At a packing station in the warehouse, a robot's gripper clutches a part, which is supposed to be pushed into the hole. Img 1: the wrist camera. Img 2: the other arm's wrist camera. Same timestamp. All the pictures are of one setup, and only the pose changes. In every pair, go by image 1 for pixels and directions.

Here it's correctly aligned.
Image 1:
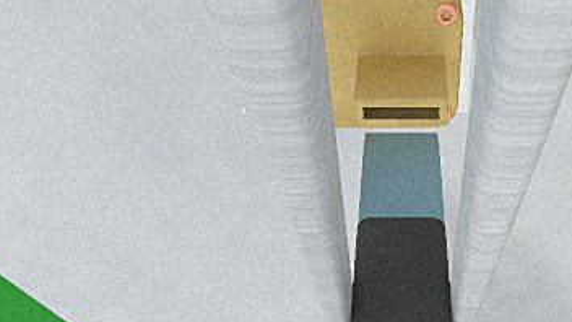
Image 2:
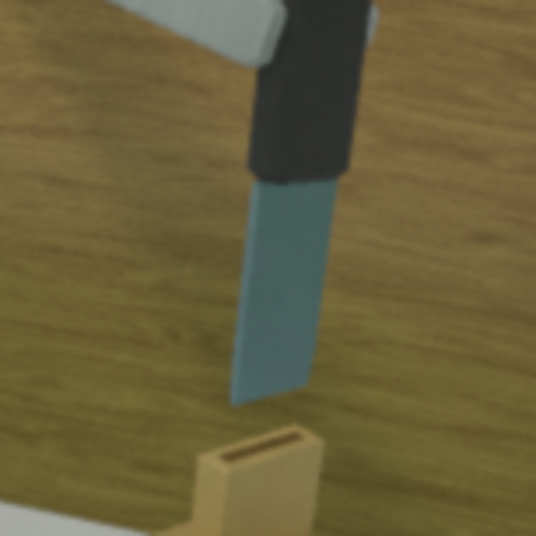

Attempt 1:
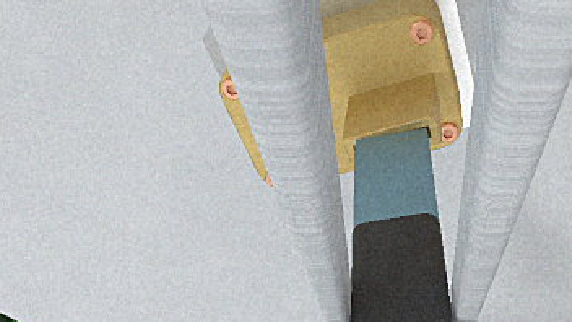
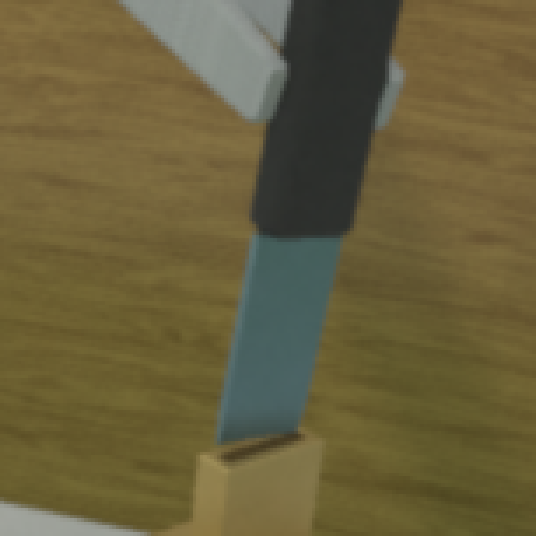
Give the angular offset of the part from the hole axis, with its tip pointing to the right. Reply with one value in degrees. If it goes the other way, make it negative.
-3.3
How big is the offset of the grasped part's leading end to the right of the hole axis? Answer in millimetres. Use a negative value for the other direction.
-0.3
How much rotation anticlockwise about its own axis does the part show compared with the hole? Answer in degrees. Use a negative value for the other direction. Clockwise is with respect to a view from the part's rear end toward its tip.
-7.1
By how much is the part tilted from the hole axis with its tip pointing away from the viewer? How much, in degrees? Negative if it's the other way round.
-2.5
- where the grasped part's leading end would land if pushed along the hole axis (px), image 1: (391, 133)
